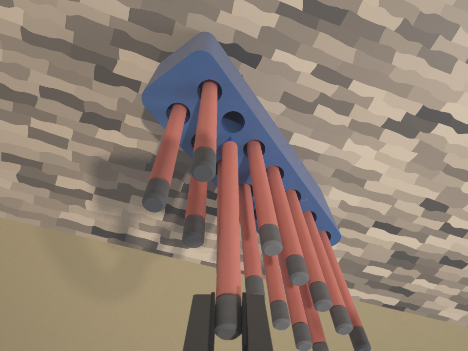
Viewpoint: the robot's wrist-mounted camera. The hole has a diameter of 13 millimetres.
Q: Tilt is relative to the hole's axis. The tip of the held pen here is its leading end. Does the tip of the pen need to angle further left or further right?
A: Further left
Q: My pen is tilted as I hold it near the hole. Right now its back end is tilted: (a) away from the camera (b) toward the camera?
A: a
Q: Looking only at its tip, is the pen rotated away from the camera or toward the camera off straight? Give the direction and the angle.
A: Toward the camera, 4°
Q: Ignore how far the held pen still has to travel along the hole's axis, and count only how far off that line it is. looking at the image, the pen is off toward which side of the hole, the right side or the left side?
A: the left side
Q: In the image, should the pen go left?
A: No
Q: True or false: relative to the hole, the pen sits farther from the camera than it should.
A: True
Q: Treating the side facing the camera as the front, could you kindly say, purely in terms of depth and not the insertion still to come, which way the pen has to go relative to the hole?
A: Toward the front
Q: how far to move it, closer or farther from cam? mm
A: closer, 8.7 mm
